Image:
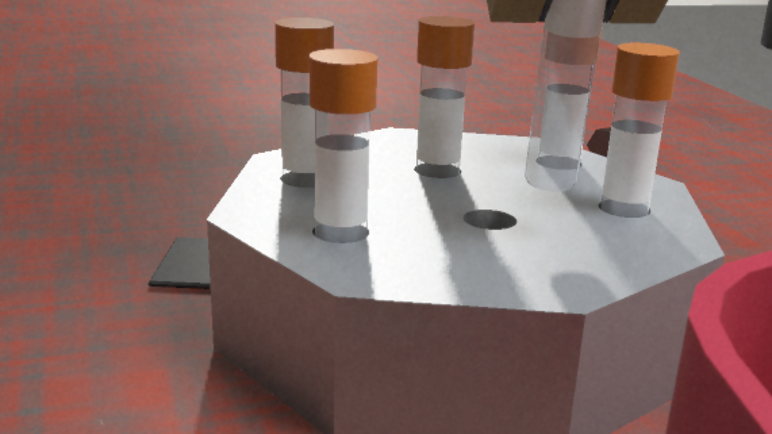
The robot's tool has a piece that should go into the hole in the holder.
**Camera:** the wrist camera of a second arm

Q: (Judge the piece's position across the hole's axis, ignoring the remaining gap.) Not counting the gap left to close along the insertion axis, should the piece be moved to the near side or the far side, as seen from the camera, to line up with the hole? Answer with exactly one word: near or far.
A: far

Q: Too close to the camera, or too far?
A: Too close.

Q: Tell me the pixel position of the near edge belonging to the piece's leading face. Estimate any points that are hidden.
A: [549, 191]

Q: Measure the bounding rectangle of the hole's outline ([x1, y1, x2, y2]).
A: [462, 209, 517, 229]

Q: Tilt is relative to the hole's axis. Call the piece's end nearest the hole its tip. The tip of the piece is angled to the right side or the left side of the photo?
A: It is angled to the left side.

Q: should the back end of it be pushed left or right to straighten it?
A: left

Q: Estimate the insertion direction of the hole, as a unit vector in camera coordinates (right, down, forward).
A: [-0.05, 0.90, 0.43]

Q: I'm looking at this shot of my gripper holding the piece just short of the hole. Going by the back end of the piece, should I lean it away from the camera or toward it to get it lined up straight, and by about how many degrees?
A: Away from the camera, 5°

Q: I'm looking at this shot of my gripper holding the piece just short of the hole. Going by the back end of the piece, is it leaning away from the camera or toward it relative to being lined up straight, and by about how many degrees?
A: Toward the camera, 5°

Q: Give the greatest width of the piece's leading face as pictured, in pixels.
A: 47 px

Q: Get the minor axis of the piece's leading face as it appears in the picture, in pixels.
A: 19 px

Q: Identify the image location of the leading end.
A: [549, 181]

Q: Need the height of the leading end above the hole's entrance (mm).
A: 10.7 mm

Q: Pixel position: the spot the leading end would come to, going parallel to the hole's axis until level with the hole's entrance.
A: [544, 231]
